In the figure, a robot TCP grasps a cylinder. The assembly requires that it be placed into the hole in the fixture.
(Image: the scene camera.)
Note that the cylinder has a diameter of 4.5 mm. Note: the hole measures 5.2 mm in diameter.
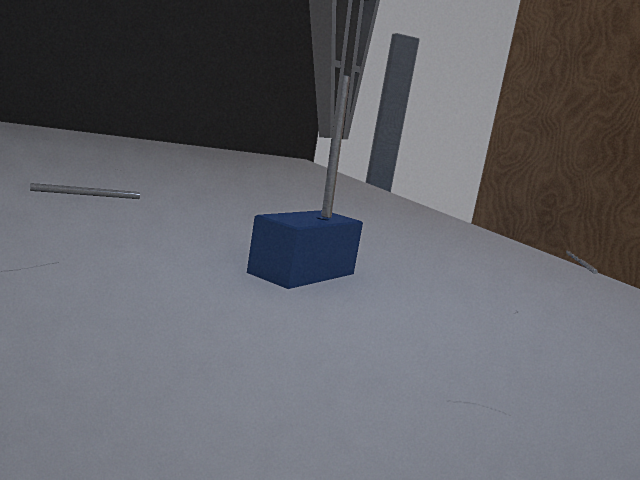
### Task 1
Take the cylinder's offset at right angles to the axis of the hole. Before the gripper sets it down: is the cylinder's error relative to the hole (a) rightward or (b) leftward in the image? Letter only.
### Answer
a

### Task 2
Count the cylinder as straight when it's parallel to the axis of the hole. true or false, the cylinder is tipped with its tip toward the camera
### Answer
true

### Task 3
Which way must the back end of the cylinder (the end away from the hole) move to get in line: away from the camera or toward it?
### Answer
Toward it

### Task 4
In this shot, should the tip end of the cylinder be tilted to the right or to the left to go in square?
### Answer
It should be tilted to the left.

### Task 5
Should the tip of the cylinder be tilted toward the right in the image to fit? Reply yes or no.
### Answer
no

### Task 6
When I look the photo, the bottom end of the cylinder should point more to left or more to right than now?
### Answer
left
